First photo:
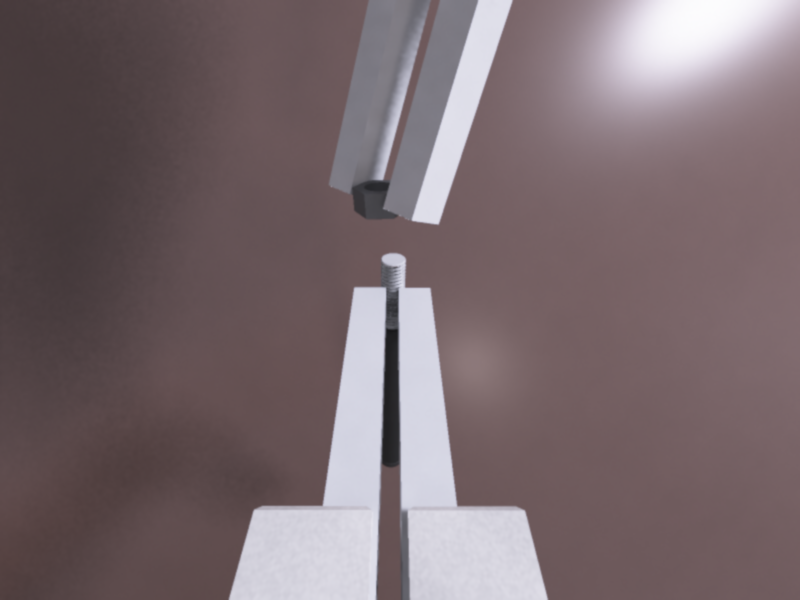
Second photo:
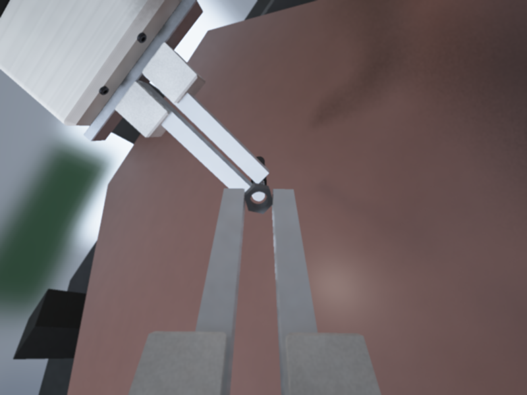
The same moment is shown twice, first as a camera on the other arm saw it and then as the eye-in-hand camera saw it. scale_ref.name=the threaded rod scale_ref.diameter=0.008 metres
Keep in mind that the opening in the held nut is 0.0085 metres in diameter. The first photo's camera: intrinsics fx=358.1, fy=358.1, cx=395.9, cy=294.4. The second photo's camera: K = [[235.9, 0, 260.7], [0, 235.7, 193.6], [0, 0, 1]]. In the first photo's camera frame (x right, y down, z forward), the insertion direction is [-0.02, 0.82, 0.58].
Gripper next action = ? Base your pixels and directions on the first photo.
Tilt the held nut's rear end 2 deg right and 2 deg towards the camera, pivoting on its leading end. Shift the held nut 3.6 mm right and 3.5 mm away from the camera. Then slide it straight on.
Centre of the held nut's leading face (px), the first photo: (381,211)
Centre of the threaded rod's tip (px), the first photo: (393,258)
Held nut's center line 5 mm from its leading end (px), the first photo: (380,193)
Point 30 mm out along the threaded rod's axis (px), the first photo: (394,159)
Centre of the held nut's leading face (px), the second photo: (258,195)
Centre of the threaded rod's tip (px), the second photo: (258,195)
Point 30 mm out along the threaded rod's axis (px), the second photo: (258,214)
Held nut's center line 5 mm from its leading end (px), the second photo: (258,199)
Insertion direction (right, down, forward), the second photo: [0.00, -0.30, 0.95]
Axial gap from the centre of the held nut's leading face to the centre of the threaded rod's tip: 17.1 mm
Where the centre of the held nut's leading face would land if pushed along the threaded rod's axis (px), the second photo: (258,186)
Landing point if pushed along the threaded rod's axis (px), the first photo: (381,264)
